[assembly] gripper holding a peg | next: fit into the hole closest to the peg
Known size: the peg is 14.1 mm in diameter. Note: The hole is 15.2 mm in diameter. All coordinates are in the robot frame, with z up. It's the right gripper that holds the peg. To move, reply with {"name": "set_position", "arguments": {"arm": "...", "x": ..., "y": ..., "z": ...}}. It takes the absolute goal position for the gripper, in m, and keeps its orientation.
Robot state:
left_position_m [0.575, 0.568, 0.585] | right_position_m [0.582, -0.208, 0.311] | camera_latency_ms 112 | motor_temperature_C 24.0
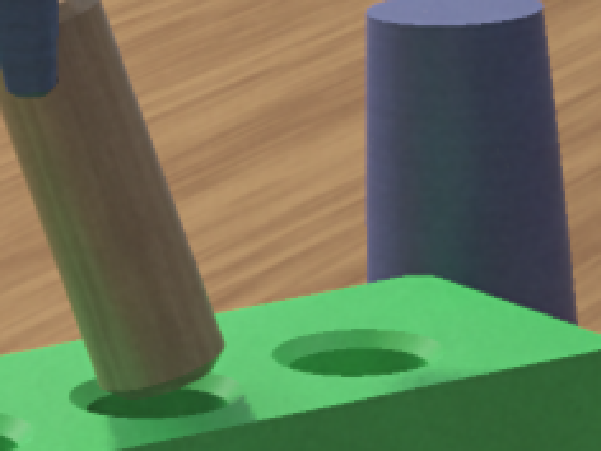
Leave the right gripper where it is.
{"name": "set_position", "arguments": {"arm": "right", "x": 0.582, "y": -0.208, "z": 0.311}}
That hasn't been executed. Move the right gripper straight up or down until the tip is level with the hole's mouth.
{"name": "set_position", "arguments": {"arm": "right", "x": 0.582, "y": -0.208, "z": 0.309}}
